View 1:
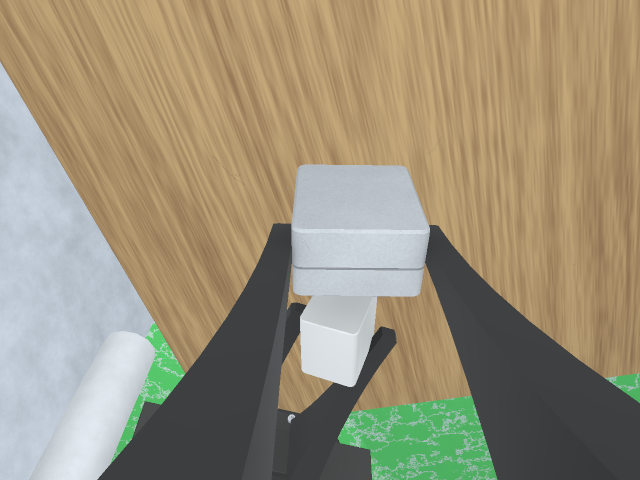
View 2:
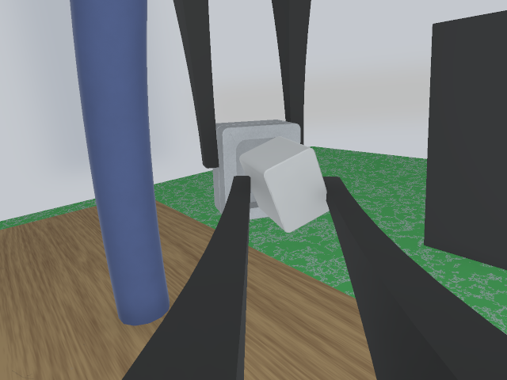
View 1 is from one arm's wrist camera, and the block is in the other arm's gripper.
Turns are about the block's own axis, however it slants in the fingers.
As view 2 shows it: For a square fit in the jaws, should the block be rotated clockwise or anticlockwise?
Clockwise
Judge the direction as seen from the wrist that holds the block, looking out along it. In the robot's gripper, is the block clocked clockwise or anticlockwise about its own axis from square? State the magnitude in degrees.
Anticlockwise, 22 degrees
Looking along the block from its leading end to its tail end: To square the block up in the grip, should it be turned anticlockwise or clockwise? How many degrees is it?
Anticlockwise, 22 degrees
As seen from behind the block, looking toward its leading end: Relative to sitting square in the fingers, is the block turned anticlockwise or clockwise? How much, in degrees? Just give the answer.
Anticlockwise, 22 degrees
